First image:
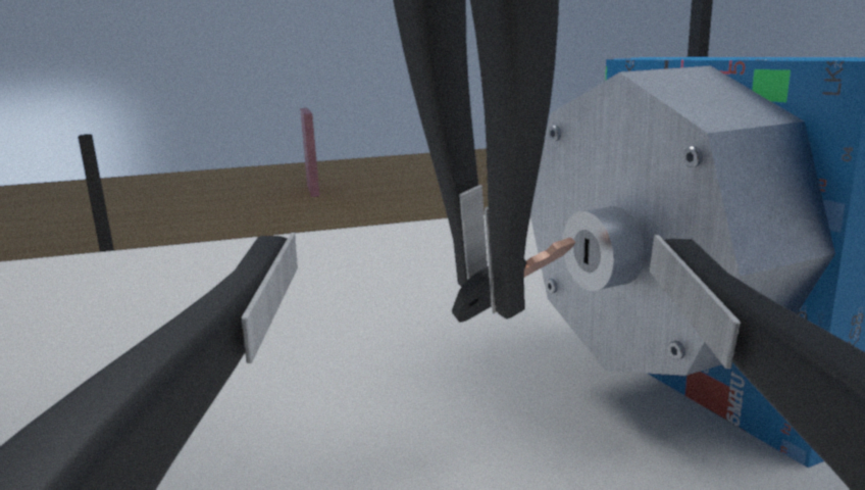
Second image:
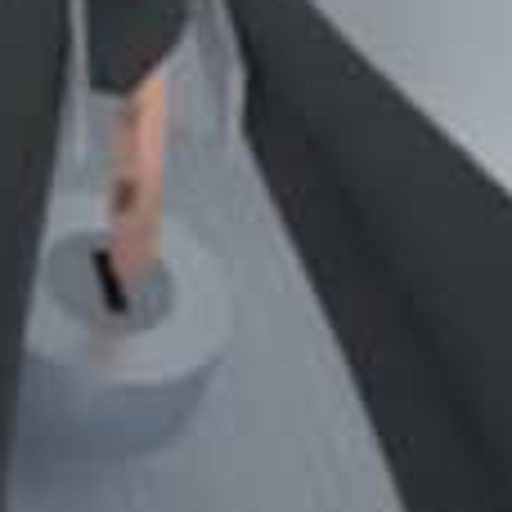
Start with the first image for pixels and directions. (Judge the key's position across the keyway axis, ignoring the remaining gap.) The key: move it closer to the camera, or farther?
Farther
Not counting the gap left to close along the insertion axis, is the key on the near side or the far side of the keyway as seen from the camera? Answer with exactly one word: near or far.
near
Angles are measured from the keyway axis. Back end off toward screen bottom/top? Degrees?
Toward screen bottom, 15°
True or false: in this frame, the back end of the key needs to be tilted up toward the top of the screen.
True
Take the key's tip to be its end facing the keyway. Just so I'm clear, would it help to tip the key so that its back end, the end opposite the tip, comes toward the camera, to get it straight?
No
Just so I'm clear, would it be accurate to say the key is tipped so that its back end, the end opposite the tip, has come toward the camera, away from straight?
Yes
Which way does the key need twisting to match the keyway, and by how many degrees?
Counterclockwise, 38°
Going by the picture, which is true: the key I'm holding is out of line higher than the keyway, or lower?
higher
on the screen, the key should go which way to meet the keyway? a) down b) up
a
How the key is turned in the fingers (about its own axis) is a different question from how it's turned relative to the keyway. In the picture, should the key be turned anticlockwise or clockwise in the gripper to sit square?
anticlockwise
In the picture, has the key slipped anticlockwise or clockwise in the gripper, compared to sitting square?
clockwise
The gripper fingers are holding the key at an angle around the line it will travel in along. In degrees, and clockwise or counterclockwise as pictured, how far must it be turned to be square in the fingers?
26 degrees, counterclockwise
